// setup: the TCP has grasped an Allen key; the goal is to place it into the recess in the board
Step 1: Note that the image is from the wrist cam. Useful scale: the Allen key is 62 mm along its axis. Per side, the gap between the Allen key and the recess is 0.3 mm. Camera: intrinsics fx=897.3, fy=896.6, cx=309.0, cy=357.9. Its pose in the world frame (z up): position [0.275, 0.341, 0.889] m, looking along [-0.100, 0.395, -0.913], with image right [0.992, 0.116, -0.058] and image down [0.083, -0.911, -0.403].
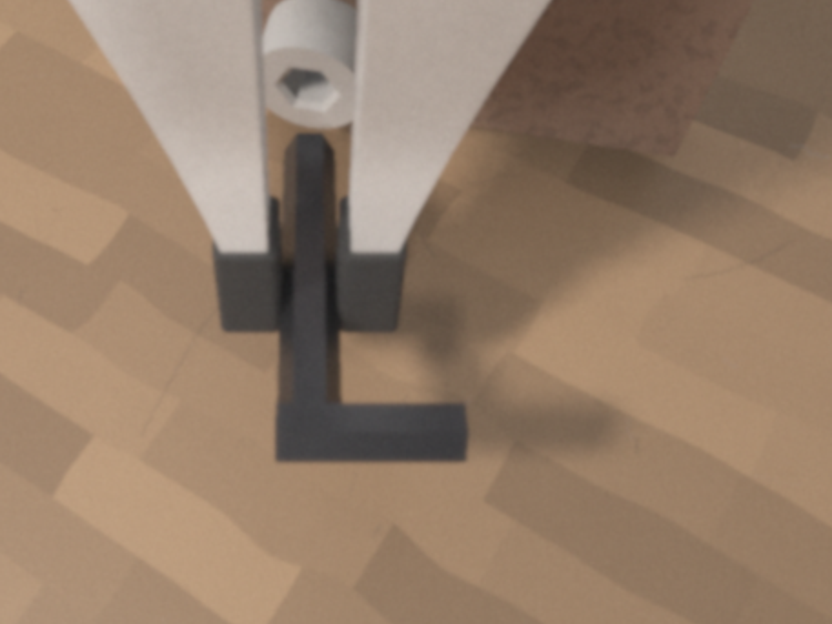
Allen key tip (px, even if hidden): [309, 149]
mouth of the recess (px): [307, 90]
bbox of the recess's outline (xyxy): [281, 71, 332, 107]
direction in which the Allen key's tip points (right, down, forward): [0.00, -0.79, 0.61]
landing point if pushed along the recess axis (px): [322, 106]
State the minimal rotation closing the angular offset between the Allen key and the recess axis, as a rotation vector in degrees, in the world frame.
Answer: [14, -2, -14]
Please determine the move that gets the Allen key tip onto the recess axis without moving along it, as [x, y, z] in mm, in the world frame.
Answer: [-2.4, 0.3, 3.7]
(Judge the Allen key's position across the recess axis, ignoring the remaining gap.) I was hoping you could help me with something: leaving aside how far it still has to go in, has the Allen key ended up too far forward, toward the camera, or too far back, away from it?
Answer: back
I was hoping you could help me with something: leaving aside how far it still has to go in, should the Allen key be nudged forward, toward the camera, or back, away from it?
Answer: forward
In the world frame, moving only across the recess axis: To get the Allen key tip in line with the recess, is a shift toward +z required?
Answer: yes
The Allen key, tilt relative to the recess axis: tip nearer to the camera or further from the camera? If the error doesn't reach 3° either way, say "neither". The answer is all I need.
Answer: further
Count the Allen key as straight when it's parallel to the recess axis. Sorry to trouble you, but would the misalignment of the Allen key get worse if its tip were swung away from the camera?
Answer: Yes
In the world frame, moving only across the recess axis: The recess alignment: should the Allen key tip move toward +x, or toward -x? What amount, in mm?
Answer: -x, 2 mm
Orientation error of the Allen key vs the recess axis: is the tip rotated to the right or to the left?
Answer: left
